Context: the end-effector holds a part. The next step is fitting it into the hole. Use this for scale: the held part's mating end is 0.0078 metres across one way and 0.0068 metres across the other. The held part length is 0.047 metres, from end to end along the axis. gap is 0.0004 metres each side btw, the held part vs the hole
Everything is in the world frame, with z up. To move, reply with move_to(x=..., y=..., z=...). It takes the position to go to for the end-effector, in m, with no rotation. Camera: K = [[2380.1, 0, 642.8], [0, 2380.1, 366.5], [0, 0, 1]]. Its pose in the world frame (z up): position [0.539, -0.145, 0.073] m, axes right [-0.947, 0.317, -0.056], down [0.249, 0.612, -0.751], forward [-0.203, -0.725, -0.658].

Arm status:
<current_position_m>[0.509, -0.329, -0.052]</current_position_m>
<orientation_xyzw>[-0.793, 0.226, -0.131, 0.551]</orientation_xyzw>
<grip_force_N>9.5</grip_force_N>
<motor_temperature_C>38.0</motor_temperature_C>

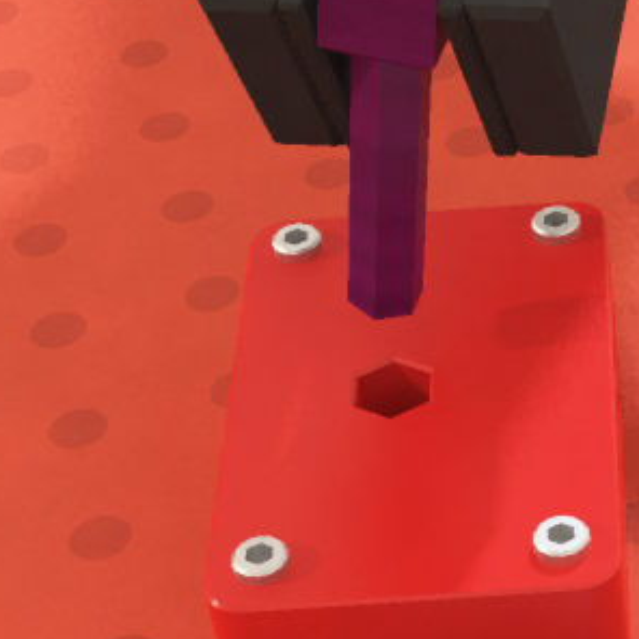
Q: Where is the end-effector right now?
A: [0.509, -0.329, -0.052]
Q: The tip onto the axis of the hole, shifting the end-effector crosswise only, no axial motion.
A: move_to(x=0.511, y=-0.322, z=-0.052)
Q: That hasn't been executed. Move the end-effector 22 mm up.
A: move_to(x=0.509, y=-0.329, z=-0.030)
